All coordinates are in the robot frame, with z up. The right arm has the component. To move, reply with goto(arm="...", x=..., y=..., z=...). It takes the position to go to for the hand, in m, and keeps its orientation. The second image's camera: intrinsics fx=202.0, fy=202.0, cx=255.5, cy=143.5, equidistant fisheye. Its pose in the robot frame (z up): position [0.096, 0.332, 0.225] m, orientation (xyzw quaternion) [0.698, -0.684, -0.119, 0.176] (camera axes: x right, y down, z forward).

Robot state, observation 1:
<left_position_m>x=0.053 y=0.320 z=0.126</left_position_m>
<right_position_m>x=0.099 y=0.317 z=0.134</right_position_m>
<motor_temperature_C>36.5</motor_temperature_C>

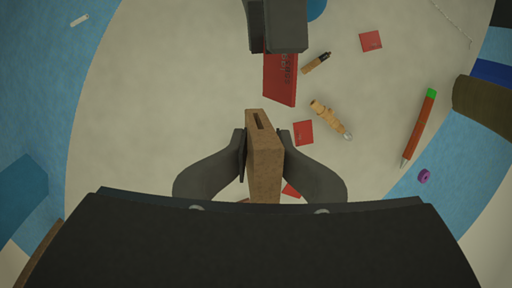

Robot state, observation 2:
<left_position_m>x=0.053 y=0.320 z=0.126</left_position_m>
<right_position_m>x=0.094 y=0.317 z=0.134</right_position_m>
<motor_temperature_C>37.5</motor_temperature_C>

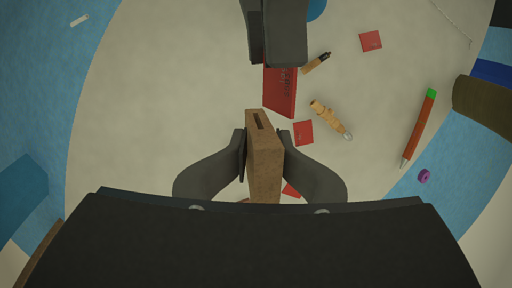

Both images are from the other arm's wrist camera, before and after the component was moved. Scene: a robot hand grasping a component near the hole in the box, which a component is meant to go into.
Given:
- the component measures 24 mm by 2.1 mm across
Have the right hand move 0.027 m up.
goto(arm="right", x=0.094, y=0.317, z=0.161)
